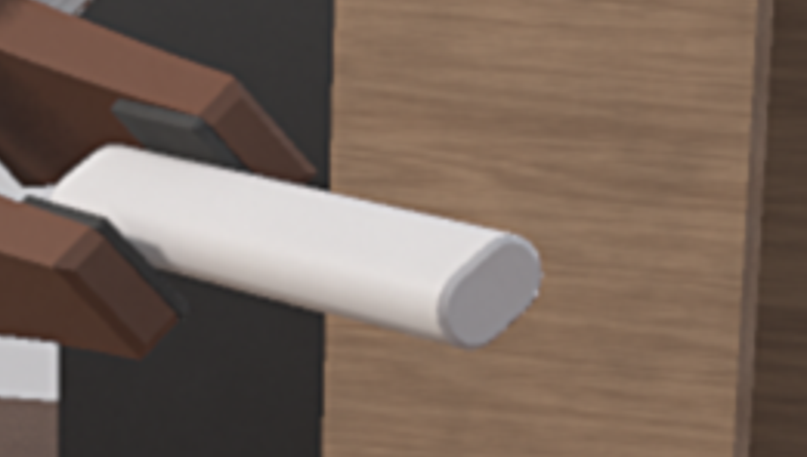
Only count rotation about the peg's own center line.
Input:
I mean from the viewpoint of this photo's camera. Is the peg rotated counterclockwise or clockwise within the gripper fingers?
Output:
Clockwise

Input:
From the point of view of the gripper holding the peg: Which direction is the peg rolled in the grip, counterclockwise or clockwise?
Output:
Counterclockwise

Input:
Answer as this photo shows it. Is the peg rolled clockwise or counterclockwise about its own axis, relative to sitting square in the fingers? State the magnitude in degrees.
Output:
Clockwise, 8 degrees

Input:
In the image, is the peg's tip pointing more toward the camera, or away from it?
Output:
Toward

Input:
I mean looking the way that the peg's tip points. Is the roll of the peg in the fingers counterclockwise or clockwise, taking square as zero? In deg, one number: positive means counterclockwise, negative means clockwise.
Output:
+8
